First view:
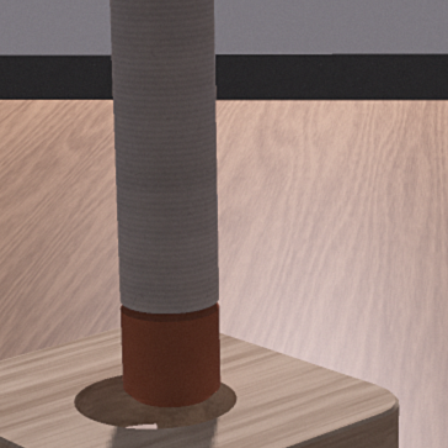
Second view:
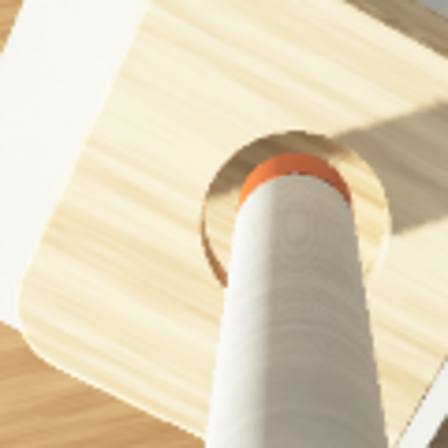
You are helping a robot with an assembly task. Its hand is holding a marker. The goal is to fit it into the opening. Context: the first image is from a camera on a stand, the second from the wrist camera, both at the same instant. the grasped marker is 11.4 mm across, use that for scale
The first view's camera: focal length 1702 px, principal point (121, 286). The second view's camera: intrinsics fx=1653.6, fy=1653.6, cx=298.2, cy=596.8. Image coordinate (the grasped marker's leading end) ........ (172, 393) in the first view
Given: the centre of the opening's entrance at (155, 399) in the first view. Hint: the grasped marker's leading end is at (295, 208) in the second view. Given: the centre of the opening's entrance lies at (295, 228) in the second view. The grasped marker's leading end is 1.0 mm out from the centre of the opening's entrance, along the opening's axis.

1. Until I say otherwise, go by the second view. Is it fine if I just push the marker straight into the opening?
Yes. It's lined up and straight, so guide it straight in.
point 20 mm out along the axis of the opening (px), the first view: (150, 234)
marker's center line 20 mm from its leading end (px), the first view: (167, 227)
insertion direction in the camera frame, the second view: [0.00, -0.43, 0.90]
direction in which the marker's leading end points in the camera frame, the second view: [0.00, -0.43, 0.90]
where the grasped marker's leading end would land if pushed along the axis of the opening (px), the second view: (295, 206)
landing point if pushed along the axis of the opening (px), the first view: (172, 401)
